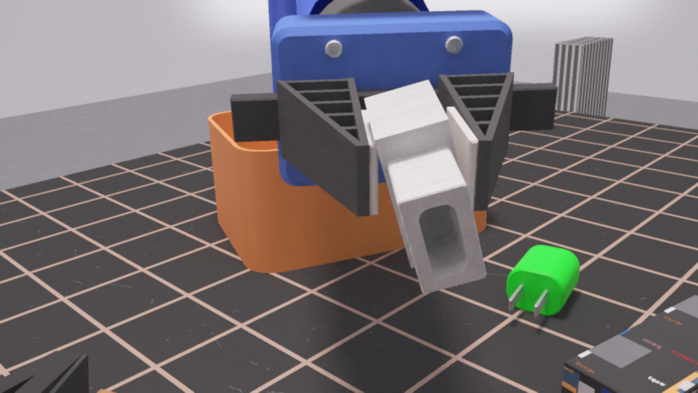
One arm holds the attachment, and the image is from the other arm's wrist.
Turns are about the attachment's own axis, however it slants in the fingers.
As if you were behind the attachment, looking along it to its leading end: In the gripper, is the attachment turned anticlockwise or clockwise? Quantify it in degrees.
15° clockwise
